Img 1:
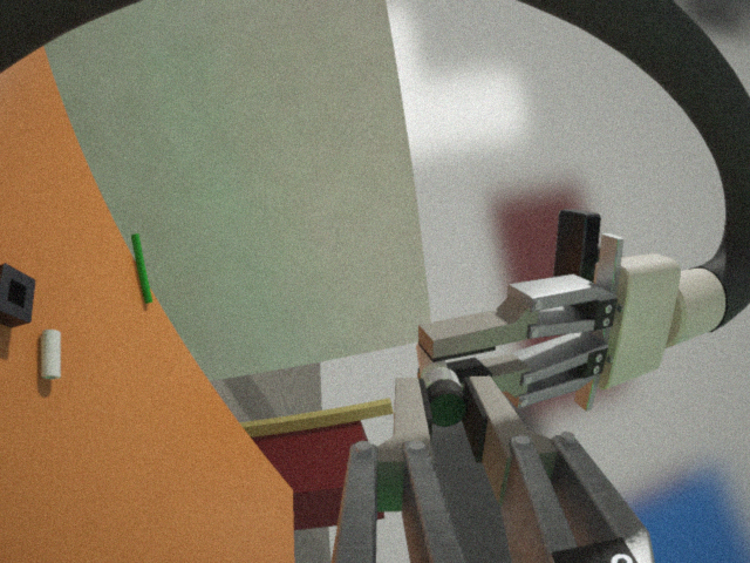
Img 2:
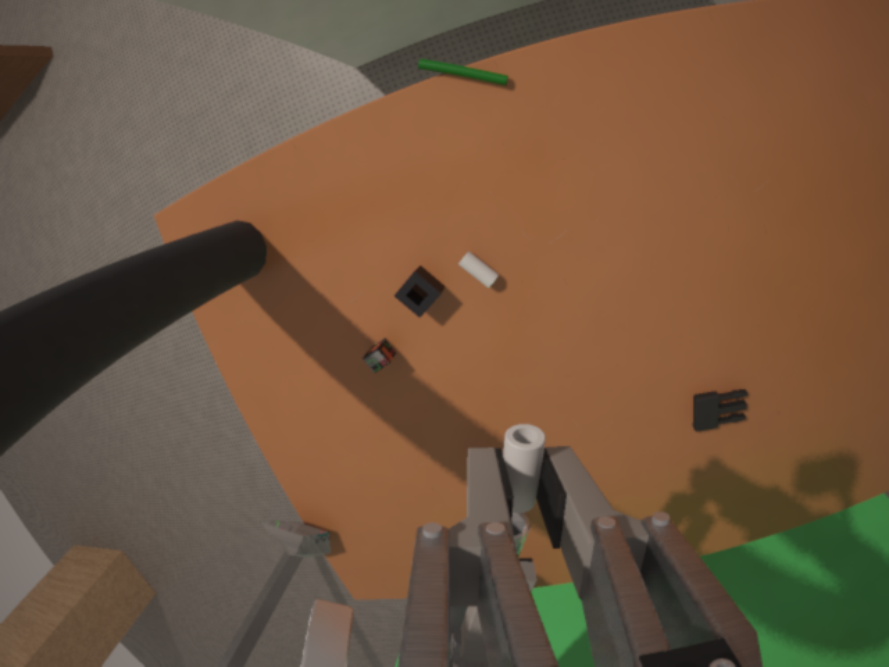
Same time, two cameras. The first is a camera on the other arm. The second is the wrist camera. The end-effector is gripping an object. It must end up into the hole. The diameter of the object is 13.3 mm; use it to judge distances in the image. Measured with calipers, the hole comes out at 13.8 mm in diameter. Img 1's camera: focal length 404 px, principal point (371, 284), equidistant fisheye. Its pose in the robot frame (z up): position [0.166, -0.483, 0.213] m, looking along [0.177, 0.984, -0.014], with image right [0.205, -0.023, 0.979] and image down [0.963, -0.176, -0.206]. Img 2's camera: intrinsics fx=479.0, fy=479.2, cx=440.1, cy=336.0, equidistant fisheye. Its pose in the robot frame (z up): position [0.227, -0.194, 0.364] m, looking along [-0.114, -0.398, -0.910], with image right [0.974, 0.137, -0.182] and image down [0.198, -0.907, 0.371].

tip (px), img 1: (434, 375)
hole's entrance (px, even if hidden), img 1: (439, 384)
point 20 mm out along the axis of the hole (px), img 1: (434, 367)
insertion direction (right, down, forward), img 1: [-0.03, 0.19, -0.98]
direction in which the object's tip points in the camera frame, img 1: [-0.03, 0.31, -0.95]
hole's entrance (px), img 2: (508, 522)
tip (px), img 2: (517, 499)
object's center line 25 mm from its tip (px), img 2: (524, 447)
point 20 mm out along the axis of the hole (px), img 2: (520, 484)
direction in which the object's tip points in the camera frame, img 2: [0.00, 0.89, 0.45]
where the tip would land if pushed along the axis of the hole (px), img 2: (510, 521)
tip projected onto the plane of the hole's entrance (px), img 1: (437, 386)
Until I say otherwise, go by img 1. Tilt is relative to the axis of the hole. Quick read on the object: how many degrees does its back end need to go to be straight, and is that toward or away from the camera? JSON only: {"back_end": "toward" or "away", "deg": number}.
{"back_end": "away", "deg": 7}
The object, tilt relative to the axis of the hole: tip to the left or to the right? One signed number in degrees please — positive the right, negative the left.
-2
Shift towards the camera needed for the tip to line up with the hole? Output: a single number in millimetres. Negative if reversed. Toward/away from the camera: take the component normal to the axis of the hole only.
0.5
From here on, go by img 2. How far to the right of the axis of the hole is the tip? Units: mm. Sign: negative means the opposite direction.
0.5
